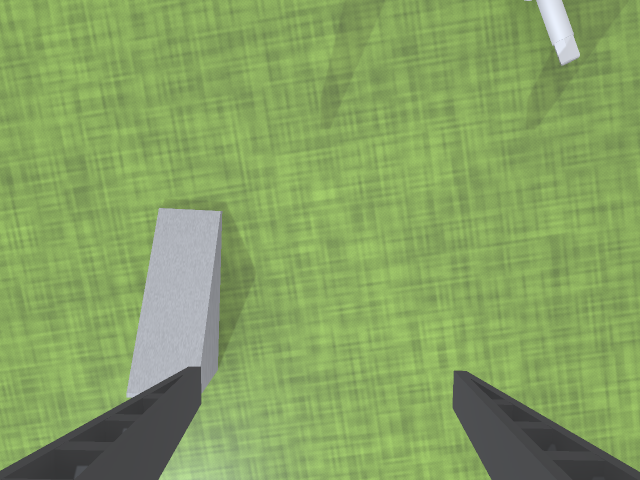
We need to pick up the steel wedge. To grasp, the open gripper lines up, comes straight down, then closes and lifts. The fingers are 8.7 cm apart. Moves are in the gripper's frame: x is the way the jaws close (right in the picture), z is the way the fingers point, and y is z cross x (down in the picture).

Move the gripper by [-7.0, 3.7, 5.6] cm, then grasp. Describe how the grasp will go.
The fingers miss it, and close on air.

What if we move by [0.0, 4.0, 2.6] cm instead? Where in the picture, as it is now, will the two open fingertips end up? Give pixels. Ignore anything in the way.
[223, 447] and [429, 451]

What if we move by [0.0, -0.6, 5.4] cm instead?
[237, 322] and [416, 324]

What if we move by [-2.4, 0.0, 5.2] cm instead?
[186, 334] and [366, 337]

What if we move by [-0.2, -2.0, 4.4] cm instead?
[228, 298] and [419, 300]

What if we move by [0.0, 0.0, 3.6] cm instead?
[228, 347] and [426, 350]

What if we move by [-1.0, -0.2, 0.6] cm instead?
[179, 372] and [418, 376]

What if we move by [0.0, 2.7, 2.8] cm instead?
[224, 416] and [428, 420]
